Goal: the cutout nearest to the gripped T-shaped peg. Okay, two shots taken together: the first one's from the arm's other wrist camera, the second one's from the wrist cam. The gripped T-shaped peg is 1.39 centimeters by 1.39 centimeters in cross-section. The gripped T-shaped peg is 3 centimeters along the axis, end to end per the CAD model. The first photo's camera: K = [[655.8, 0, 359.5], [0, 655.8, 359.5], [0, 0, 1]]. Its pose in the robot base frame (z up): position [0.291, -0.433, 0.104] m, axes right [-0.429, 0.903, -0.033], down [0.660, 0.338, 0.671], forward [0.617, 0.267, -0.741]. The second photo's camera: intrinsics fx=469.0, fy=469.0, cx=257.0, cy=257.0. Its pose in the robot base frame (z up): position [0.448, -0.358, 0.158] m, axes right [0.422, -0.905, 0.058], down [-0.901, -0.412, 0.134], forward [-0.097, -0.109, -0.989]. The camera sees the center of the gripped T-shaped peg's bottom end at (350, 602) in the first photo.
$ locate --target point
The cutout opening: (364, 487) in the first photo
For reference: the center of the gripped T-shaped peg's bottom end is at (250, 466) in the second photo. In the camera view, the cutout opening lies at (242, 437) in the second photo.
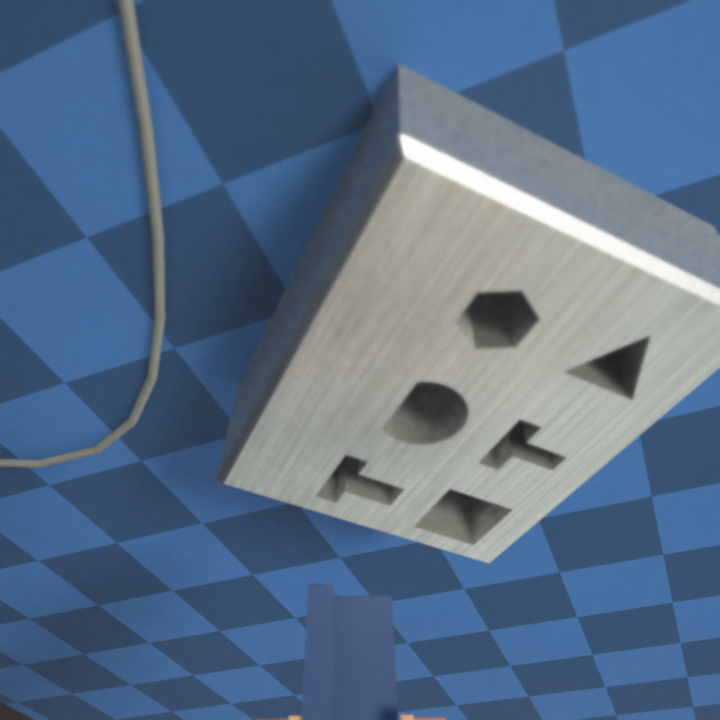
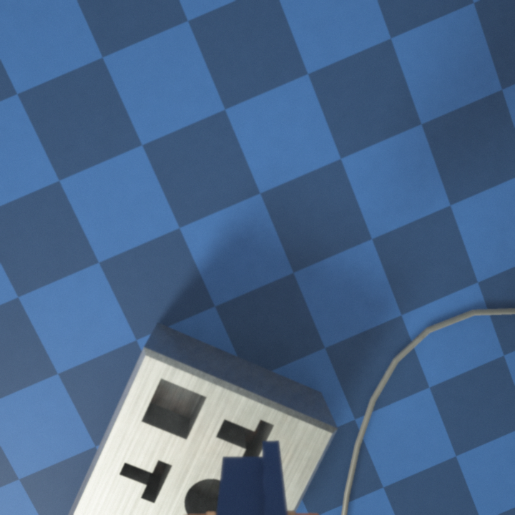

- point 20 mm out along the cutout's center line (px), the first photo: (360, 583)
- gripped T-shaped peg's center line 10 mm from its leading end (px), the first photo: (350, 662)
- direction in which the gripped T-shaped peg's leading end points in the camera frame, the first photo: [-0.01, -0.68, 0.73]
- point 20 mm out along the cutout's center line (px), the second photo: (244, 477)
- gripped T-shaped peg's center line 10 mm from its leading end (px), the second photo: (250, 490)
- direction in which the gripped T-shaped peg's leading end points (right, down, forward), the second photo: [-0.01, -0.12, 0.99]
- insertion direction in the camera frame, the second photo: [-0.06, -0.13, 0.99]
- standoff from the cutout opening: 21.5 mm
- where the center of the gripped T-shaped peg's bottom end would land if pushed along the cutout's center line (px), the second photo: (247, 424)
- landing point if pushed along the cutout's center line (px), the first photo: (355, 498)

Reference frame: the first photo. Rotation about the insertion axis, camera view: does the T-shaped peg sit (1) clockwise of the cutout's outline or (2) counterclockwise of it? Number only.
2

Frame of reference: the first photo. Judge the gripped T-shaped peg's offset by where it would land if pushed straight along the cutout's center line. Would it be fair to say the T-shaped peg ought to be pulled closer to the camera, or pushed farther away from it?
pulled

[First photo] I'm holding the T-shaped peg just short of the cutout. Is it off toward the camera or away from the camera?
It's off away from the camera.

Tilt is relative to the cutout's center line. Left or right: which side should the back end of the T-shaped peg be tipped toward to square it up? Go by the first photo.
Left

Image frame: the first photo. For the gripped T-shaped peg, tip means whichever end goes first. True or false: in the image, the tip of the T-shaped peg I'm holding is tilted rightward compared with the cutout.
False
